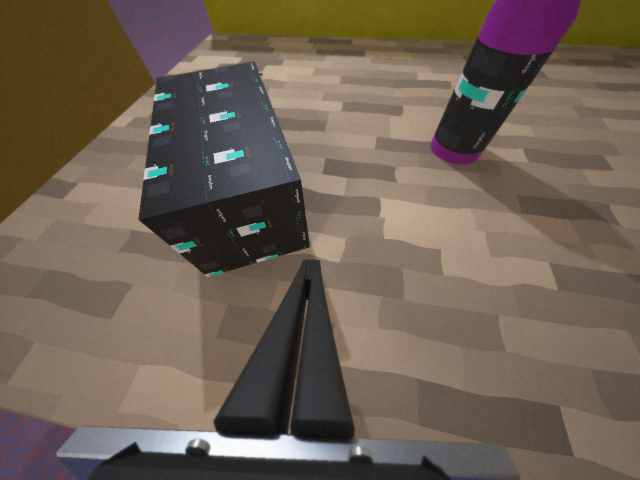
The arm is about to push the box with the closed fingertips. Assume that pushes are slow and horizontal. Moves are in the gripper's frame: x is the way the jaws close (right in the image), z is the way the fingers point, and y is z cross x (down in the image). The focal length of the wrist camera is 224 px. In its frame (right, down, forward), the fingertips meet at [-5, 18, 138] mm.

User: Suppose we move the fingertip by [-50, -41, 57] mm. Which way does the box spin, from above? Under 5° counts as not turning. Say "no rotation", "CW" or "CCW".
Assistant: no rotation
